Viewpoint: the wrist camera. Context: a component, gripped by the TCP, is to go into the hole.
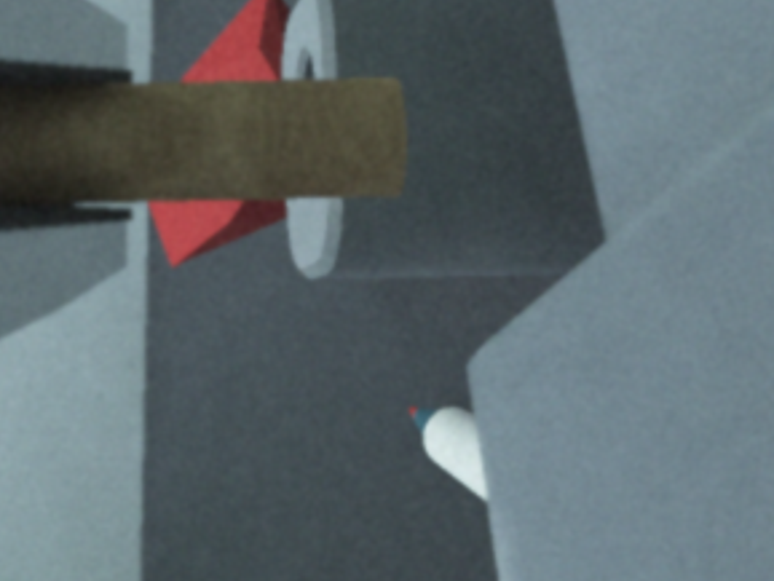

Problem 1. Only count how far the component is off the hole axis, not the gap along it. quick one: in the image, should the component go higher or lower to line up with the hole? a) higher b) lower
a
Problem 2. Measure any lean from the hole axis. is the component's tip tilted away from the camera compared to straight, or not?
no
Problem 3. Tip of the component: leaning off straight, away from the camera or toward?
Toward
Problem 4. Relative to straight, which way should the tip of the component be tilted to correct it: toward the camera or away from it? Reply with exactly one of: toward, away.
away
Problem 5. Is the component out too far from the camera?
No
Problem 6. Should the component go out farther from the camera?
Yes
